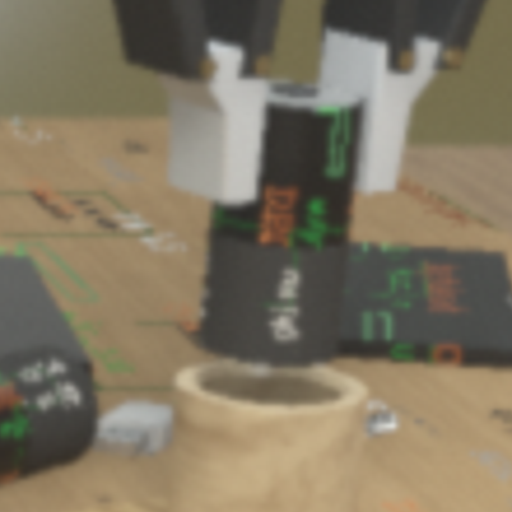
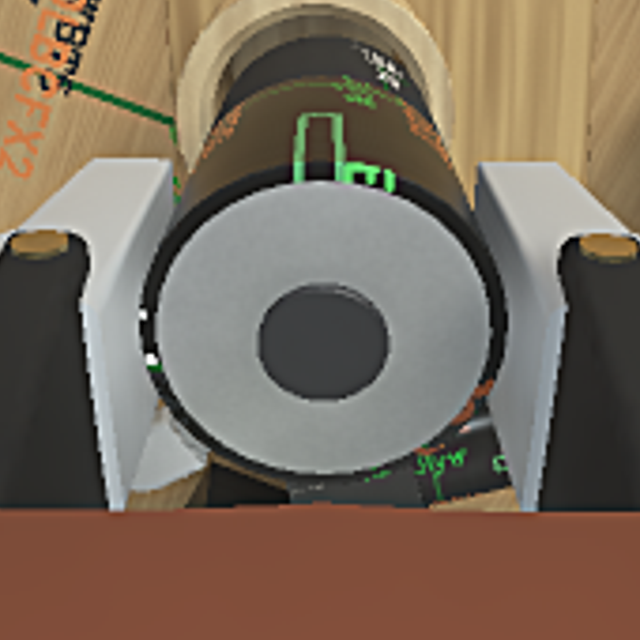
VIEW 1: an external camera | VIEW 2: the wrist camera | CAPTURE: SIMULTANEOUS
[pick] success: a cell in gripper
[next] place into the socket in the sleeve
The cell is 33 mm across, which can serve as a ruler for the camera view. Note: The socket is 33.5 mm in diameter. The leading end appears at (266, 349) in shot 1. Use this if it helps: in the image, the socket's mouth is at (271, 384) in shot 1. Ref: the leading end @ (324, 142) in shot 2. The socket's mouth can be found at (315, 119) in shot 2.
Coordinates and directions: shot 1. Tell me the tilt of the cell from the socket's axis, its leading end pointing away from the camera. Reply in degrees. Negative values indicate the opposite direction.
0.1
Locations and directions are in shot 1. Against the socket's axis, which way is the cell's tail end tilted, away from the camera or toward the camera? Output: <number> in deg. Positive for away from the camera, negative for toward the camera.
-0.1
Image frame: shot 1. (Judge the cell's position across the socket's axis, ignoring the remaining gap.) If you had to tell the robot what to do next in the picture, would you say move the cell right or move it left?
I'd say move it right.
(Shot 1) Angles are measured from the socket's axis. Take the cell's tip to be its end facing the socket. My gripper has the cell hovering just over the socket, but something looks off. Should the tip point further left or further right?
Further right.
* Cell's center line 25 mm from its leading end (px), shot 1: (277, 246)
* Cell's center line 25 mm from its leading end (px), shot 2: (324, 199)
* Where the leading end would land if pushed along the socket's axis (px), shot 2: (323, 126)
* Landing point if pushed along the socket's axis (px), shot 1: (264, 383)
